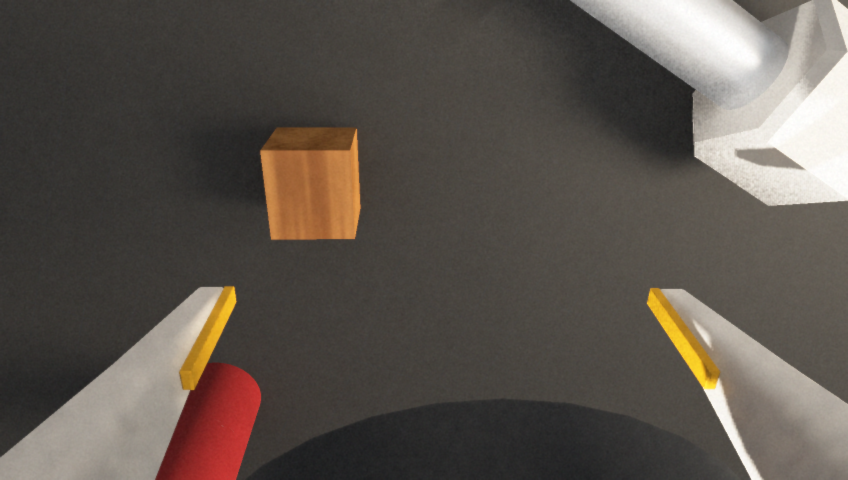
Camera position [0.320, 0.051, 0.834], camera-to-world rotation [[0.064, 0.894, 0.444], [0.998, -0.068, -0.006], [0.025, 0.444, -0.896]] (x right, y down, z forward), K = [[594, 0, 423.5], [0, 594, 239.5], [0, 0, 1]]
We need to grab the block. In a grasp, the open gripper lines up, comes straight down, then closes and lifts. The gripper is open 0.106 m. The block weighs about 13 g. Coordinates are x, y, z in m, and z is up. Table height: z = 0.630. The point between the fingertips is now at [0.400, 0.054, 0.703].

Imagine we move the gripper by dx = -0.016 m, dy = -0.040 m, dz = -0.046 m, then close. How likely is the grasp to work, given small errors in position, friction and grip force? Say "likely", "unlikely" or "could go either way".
could go either way
